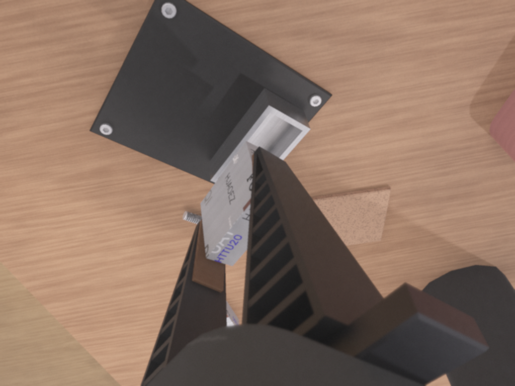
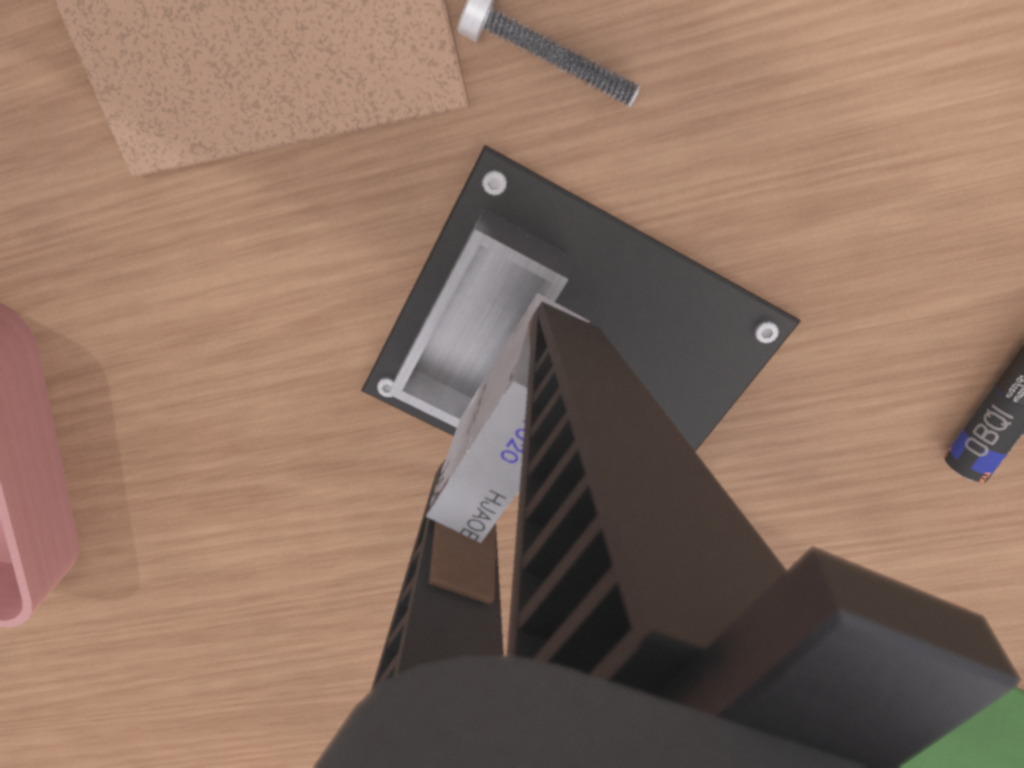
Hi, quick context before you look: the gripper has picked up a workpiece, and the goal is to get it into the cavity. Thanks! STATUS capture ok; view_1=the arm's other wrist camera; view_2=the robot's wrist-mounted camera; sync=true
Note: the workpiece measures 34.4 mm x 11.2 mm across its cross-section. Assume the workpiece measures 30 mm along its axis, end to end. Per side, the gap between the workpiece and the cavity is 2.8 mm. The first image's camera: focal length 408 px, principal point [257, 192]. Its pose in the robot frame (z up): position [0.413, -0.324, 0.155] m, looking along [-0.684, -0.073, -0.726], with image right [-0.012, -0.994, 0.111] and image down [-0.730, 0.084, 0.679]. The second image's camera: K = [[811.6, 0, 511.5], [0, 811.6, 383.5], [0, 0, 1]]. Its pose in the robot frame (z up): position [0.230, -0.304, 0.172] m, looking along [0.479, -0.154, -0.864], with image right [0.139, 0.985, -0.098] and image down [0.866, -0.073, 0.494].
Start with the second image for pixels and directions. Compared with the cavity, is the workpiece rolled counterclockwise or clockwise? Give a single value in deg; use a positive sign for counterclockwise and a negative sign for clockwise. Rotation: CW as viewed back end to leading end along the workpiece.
0
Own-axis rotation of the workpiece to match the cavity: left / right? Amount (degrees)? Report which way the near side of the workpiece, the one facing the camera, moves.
0°
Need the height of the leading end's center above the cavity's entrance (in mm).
15 mm
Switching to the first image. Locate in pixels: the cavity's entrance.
[258, 155]
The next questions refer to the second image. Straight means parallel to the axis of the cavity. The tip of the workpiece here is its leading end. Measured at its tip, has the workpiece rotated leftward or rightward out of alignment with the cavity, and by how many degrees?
Rightward, 2°
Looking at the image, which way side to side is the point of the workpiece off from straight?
Right
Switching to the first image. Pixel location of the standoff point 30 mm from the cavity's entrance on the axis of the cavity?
[267, 204]
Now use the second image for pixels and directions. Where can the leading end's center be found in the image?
[521, 372]
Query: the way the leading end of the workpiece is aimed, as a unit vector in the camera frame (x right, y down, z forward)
[0.15, -0.54, 0.82]
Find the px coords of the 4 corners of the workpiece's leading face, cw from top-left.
[537, 292], [589, 321], [507, 442], [460, 418]
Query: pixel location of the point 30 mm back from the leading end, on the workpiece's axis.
[495, 467]
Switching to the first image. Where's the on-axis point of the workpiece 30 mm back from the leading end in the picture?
[245, 230]
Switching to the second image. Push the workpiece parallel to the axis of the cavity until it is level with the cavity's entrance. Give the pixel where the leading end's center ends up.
[527, 339]
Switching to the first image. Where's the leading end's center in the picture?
[233, 178]
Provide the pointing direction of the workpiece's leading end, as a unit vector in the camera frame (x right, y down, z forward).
[-0.17, -0.63, 0.76]
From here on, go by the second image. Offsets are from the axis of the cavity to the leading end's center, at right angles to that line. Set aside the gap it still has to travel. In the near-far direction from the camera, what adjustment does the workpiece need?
Move it farther from the camera.
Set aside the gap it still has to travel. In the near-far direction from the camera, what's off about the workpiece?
It's too near the camera.
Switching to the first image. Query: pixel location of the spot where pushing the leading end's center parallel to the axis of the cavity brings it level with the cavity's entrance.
[231, 156]
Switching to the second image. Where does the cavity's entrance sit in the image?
[473, 339]
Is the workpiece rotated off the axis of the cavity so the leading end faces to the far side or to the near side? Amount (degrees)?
near side, 4°
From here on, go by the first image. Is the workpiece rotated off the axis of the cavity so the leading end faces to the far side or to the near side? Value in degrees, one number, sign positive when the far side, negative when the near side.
3
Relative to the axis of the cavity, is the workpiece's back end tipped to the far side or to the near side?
near side
